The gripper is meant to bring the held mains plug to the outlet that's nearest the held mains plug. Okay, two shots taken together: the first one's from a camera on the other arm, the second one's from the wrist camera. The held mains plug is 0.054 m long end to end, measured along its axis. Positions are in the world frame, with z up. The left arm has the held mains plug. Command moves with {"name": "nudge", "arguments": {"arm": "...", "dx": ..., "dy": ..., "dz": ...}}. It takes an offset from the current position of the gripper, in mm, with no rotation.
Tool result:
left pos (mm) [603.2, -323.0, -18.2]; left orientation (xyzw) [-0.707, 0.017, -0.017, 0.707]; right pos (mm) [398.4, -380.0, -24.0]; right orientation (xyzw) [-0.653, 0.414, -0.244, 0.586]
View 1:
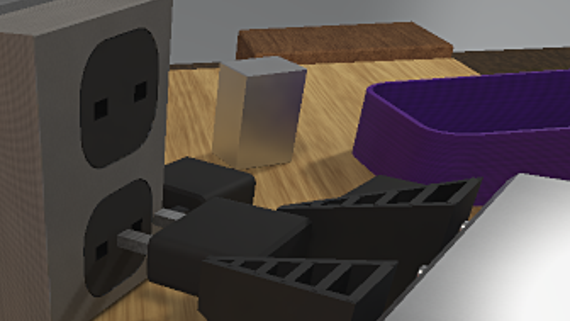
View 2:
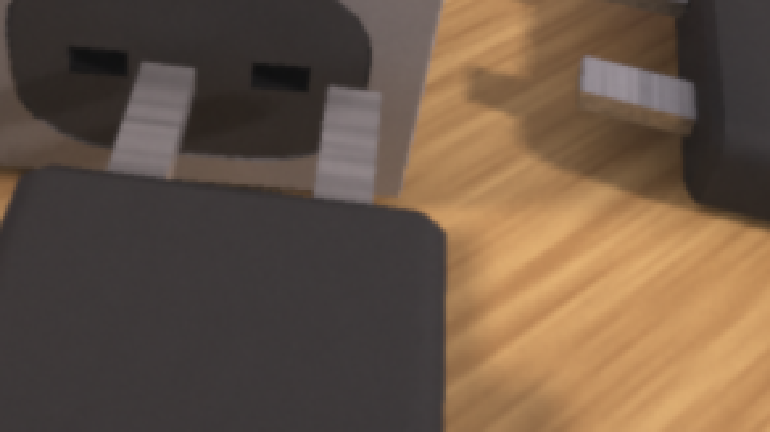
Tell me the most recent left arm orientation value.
[-0.707, 0.017, -0.017, 0.707]

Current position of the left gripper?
[603.2, -323.0, -18.2]
